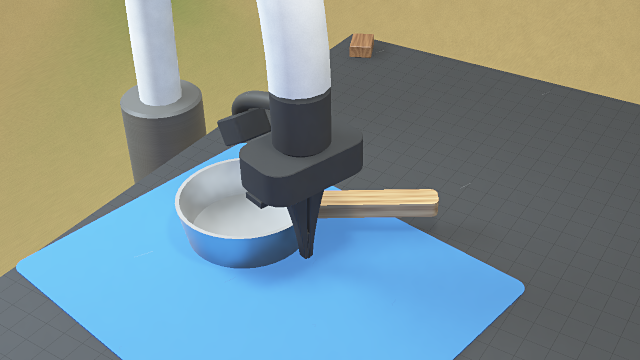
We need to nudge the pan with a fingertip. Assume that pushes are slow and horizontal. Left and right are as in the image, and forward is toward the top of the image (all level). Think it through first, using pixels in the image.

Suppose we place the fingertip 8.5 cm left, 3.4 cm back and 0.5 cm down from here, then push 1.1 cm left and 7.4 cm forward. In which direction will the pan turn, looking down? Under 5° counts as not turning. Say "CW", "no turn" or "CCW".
Center of mass: (258, 217)
Path: (199, 289) to (198, 232)
Looking along the push, its line passes 5.4 cm left of the center of mass.
Pushing on the left turns it clockwise.
Answer: CW
